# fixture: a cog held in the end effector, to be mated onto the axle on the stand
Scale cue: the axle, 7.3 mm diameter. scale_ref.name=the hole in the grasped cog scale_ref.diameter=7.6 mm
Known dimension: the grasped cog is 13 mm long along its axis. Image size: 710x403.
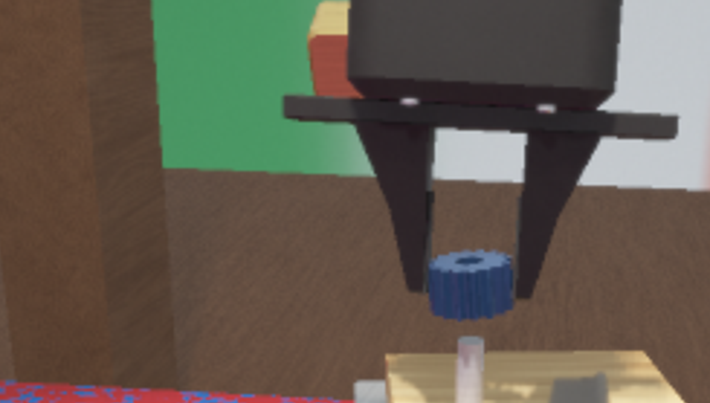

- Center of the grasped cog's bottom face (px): (472, 307)
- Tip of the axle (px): (470, 340)
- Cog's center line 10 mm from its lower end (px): (469, 272)
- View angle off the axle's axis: 71°
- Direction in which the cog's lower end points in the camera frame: [0.07, 0.94, 0.34]
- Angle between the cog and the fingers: 12°
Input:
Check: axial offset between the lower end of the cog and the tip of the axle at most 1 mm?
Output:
No
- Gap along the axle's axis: 8.9 mm
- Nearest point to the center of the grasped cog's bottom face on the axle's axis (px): (471, 309)
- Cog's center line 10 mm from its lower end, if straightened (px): (473, 272)
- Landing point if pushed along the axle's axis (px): (471, 339)
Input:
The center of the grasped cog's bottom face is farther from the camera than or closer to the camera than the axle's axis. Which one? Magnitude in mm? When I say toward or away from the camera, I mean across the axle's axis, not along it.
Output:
Hard to tell from this view: probably between 6.0 mm closer and 5.0 mm farther. A closer look or another angle would help.
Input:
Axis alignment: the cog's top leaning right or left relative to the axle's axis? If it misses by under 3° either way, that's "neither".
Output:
Left
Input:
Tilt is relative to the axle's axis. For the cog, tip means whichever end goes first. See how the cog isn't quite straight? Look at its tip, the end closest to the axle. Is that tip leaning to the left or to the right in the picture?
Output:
Right
